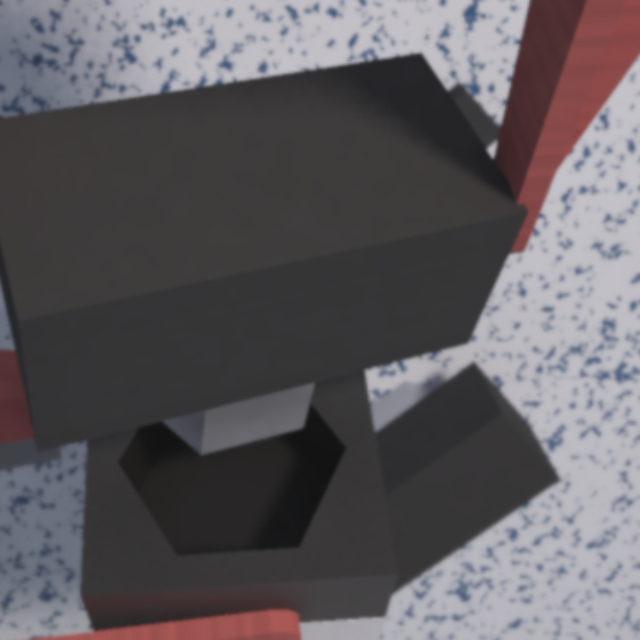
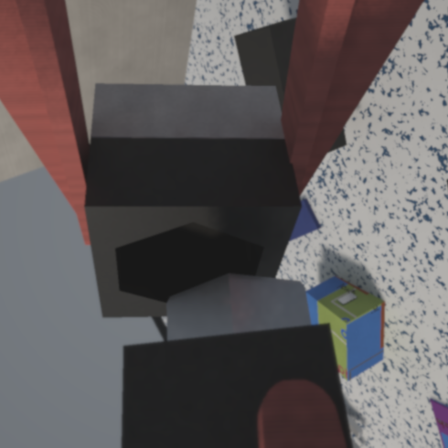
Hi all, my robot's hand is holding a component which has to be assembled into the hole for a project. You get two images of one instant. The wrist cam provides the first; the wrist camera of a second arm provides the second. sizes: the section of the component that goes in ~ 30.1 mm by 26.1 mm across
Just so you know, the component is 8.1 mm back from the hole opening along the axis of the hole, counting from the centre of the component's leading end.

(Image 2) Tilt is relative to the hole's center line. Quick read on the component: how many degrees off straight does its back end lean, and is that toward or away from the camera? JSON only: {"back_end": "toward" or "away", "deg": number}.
{"back_end": "away", "deg": 6}

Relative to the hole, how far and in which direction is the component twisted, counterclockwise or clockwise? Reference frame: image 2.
It's twisted 15° counterclockwise.

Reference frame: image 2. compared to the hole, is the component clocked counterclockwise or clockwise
counterclockwise

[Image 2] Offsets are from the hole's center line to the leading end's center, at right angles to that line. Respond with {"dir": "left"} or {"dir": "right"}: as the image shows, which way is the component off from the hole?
{"dir": "right"}
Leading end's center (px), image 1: (223, 369)
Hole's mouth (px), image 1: (232, 454)
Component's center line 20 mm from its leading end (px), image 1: (234, 286)
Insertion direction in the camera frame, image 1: [0.00, 0.64, 0.77]
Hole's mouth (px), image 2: (188, 270)
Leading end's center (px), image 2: (238, 302)
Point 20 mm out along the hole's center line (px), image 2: (192, 362)
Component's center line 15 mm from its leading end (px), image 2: (246, 378)
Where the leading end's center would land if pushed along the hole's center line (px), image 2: (234, 267)
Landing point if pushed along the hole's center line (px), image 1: (224, 397)

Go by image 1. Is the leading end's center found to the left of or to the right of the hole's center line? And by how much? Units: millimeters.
0.8 mm left
